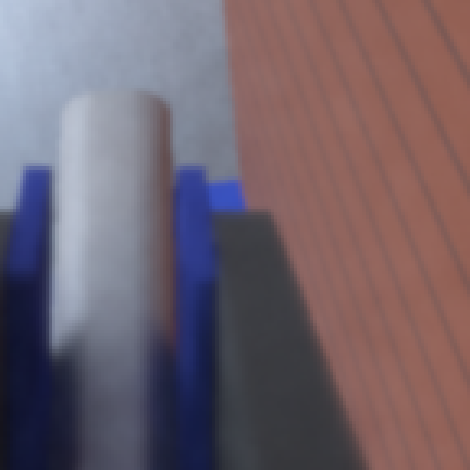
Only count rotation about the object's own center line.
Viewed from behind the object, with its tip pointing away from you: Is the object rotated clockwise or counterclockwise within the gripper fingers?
counterclockwise
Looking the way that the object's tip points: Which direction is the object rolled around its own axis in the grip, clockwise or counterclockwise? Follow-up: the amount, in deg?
counterclockwise, 5°
